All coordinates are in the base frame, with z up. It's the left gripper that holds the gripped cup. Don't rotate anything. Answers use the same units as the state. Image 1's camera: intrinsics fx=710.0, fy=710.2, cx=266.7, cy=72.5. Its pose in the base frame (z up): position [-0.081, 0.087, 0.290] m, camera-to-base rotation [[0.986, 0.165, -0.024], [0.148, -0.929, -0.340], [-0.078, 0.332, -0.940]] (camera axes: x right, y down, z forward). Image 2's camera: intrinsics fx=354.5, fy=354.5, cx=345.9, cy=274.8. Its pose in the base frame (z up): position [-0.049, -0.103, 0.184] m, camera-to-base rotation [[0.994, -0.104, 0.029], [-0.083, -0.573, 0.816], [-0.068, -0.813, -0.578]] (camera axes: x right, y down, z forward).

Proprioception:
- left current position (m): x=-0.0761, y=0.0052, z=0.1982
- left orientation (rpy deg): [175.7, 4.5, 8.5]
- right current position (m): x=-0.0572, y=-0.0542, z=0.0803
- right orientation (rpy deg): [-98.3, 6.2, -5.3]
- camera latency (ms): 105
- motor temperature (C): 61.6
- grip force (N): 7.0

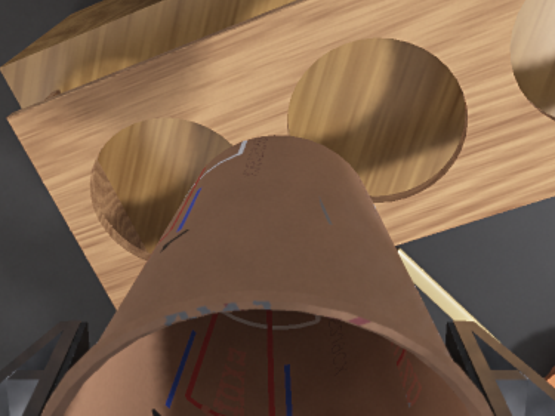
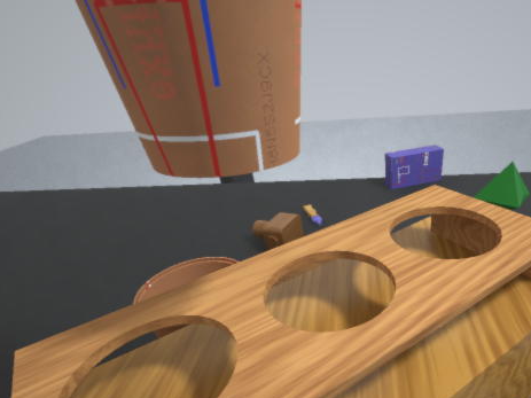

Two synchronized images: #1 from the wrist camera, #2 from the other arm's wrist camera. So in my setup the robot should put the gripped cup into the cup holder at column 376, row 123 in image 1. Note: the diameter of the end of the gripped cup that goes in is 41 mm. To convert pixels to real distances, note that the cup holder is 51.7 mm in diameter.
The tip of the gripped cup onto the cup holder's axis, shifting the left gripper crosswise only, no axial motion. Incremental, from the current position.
x=0.0244, y=0.0045, z=0.0000
